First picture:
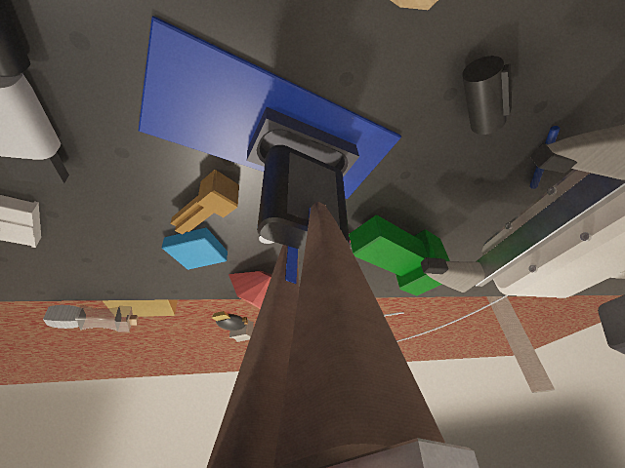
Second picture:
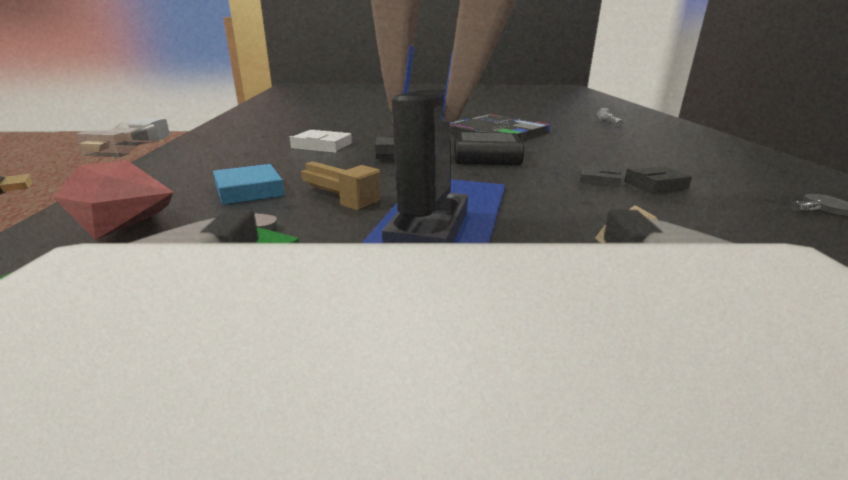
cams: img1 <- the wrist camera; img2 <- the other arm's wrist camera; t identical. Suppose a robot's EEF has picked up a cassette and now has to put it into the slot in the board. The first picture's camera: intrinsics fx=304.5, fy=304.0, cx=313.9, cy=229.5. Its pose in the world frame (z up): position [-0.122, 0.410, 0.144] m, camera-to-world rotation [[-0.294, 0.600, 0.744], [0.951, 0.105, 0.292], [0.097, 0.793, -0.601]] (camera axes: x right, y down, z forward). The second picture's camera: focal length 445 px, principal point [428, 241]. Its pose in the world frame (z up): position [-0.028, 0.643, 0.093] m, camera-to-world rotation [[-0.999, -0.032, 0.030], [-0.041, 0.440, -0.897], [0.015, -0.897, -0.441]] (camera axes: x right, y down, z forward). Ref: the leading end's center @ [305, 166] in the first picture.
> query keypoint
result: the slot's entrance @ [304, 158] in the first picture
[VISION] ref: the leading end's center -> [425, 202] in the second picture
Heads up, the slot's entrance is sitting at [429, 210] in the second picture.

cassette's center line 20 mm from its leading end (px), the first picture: [305, 193]
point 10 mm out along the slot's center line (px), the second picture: [429, 190]
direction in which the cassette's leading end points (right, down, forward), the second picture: [0.02, 0.93, 0.37]
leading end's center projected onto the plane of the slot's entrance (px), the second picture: [425, 211]
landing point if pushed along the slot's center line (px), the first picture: [304, 161]
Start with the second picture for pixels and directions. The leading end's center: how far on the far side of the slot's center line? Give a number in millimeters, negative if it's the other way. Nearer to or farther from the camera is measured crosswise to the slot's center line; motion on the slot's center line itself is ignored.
-0.8
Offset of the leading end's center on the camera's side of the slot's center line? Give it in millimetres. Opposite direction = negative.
0.8
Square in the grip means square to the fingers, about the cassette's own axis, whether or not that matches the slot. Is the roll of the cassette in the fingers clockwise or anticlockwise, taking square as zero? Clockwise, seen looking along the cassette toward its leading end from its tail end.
anticlockwise
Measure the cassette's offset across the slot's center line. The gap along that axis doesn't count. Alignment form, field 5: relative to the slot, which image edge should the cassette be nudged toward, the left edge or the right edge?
Right edge
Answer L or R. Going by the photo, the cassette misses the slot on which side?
L
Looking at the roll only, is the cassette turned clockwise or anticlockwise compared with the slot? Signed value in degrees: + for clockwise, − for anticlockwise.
1
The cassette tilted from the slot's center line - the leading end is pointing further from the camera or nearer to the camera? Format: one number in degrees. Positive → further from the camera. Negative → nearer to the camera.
-4
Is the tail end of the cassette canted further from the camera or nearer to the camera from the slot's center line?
further
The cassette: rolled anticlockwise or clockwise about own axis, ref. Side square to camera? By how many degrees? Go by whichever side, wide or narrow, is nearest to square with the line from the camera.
16 degrees clockwise
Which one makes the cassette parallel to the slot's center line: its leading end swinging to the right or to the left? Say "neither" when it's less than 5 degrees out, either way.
neither
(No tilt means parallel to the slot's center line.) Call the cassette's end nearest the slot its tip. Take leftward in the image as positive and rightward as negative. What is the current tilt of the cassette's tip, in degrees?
-2°
